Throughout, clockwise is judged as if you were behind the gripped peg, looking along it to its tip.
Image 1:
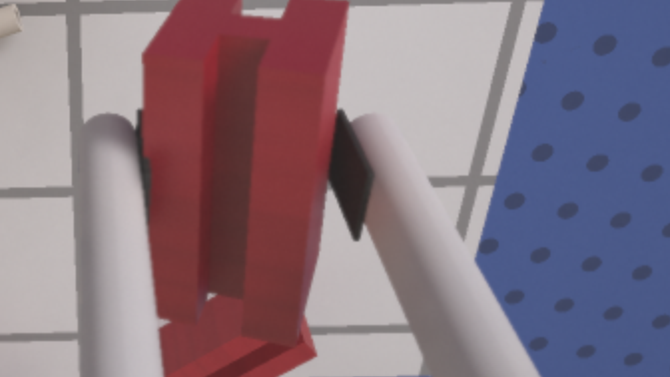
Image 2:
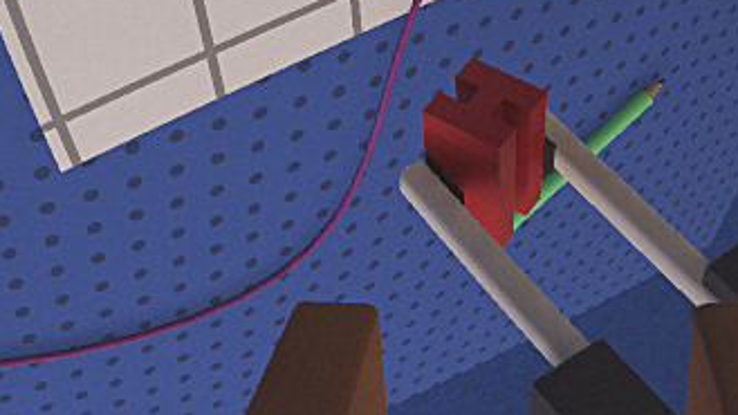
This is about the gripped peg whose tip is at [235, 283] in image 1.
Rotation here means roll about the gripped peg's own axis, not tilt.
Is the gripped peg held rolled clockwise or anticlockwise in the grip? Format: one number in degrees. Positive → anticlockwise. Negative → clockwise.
-21
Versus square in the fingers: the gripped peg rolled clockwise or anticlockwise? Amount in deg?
21° clockwise
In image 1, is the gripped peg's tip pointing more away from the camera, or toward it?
Away
